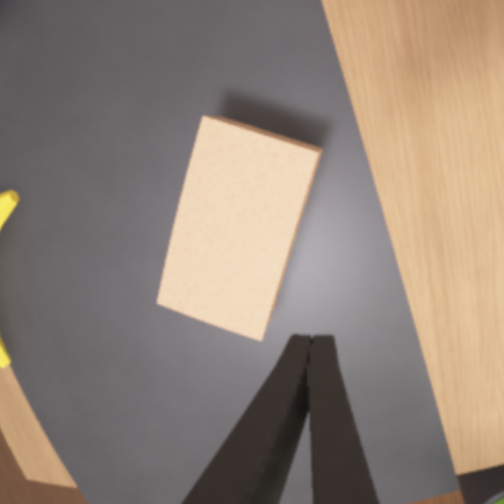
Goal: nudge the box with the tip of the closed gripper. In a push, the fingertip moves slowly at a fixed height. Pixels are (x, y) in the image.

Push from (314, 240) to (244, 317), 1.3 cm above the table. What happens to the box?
It slides, and turns clockwise by about 15° (seen from above).
